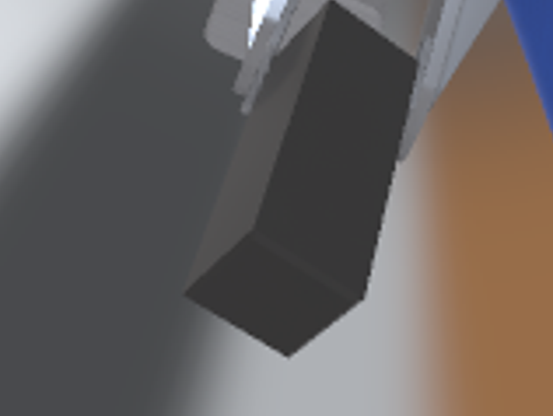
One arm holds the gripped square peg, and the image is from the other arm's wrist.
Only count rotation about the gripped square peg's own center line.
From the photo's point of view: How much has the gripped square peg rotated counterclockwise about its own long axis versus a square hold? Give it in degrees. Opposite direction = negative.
-16

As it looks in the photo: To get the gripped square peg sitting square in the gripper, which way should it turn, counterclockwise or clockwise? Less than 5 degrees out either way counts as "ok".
counterclockwise

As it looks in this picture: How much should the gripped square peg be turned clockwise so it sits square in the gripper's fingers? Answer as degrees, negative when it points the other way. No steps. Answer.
-16

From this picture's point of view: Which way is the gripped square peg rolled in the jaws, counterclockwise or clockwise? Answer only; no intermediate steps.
clockwise
